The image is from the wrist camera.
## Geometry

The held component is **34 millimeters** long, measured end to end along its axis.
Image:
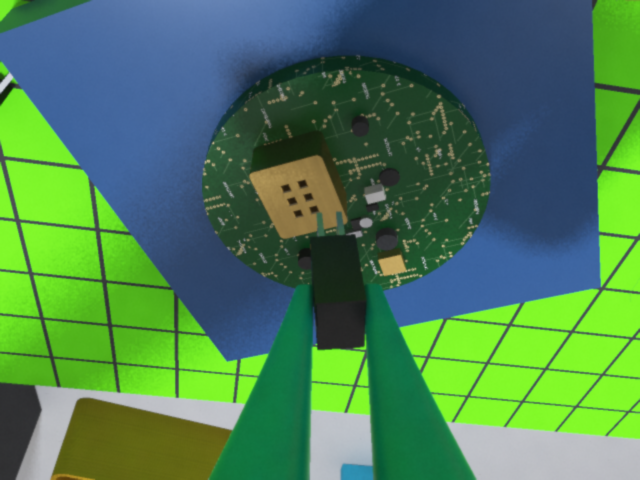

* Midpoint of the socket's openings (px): (299, 199)
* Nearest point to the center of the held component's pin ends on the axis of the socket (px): (297, 243)
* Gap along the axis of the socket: 18.7 mm
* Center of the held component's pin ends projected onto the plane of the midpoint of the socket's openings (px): (329, 185)
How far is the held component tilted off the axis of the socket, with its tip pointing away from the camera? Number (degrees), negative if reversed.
+1.9
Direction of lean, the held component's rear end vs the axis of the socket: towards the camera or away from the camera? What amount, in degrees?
1.9° towards
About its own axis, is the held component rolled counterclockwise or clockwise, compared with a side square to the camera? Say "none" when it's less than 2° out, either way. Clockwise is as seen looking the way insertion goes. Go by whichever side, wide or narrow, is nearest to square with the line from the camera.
Clockwise
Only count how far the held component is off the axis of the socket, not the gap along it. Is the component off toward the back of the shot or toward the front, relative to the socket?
Toward the front
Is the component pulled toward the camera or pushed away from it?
pulled
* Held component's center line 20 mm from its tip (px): (335, 282)
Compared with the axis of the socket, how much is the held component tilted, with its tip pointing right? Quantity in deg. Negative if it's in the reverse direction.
-4.4
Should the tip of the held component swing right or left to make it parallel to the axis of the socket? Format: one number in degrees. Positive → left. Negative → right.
-4.4
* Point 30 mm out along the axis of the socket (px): (296, 273)
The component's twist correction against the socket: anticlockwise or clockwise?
The twist correction is anticlockwise.
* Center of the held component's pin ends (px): (329, 229)
